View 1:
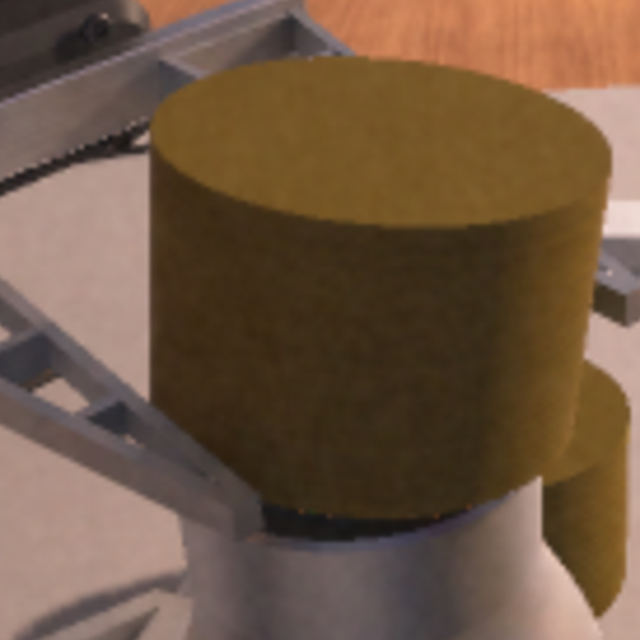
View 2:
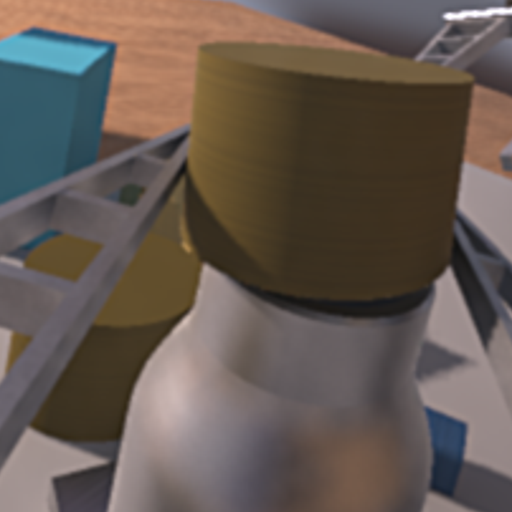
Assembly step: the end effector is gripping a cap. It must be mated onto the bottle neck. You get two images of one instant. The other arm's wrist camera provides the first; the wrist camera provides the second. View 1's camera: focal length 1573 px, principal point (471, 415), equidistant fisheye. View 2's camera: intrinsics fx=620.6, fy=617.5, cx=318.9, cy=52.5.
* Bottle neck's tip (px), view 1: (353, 434)
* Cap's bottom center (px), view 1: (362, 398)
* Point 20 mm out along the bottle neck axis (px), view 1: (339, 271)
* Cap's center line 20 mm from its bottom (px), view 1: (374, 232)
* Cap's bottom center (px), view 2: (315, 235)
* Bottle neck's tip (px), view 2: (324, 251)
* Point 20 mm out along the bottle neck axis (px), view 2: (350, 146)
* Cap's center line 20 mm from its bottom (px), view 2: (328, 124)
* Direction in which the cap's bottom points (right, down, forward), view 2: [-0.11, 0.99, 0.09]
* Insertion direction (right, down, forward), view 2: [-0.22, 0.96, 0.16]
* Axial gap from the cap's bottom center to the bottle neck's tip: 3.2 mm
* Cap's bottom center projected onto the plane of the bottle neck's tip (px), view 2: (311, 251)
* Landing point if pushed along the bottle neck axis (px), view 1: (364, 422)
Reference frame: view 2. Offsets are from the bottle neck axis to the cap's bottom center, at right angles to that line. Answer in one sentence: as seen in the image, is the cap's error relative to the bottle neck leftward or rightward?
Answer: Its error is leftward.
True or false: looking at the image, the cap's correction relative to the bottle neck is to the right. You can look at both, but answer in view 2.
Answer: True
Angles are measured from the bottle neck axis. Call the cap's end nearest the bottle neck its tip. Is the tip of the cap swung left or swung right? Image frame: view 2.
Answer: It's swung right.
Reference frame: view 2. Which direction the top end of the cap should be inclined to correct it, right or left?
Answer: It should be inclined to the right.
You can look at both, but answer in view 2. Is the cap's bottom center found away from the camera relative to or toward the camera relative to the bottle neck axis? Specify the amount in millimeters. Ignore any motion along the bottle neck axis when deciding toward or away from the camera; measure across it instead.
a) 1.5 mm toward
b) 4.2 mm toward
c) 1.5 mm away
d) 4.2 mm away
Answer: a
